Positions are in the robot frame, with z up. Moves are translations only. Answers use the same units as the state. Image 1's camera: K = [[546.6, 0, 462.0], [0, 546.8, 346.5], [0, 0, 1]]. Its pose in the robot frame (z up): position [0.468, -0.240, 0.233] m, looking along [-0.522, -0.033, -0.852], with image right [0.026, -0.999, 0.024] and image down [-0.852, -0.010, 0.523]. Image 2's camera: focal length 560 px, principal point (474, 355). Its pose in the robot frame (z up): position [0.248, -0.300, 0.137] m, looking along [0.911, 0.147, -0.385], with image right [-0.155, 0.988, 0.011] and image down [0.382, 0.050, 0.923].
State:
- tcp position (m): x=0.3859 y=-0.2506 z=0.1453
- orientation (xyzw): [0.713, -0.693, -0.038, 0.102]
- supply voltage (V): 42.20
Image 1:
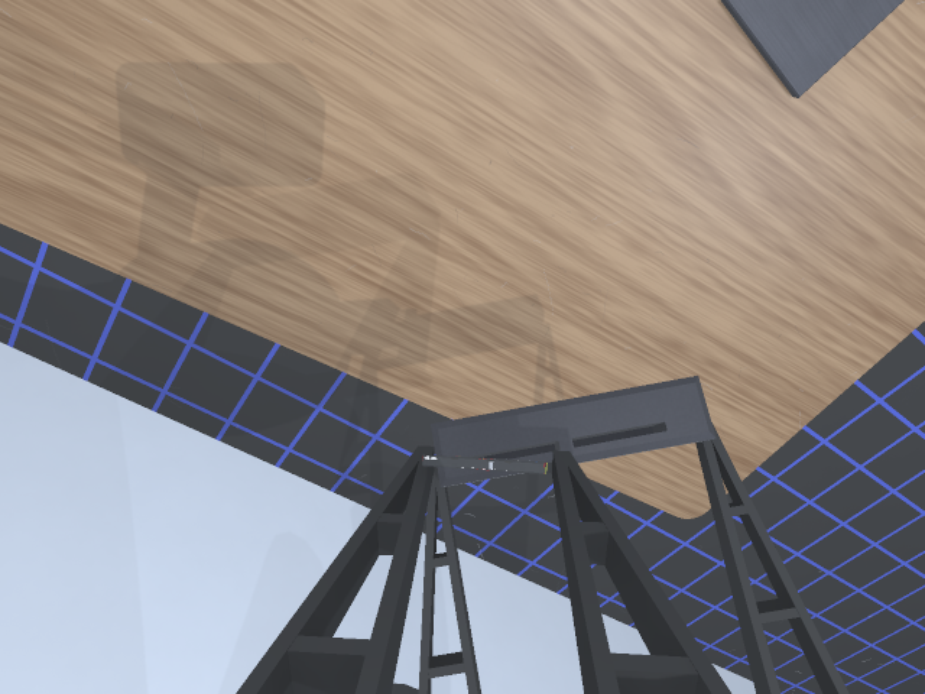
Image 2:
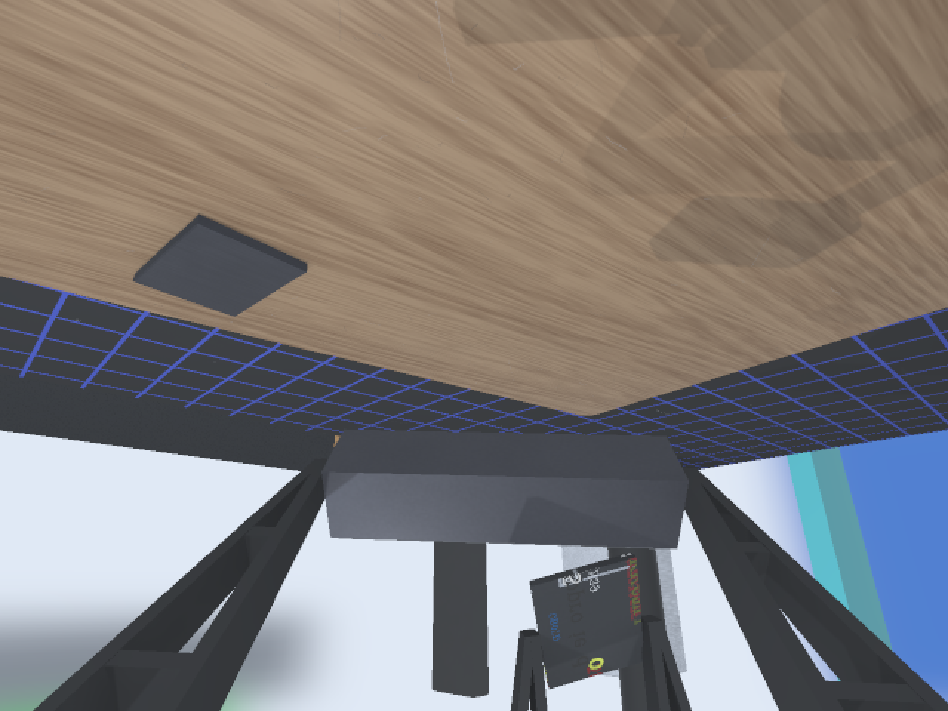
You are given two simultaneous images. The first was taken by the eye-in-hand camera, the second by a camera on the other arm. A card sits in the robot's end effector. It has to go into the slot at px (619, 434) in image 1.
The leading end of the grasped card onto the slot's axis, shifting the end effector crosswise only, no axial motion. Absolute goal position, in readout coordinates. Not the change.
x=0.3935 y=-0.2794 z=0.1422
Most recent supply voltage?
42.20 V
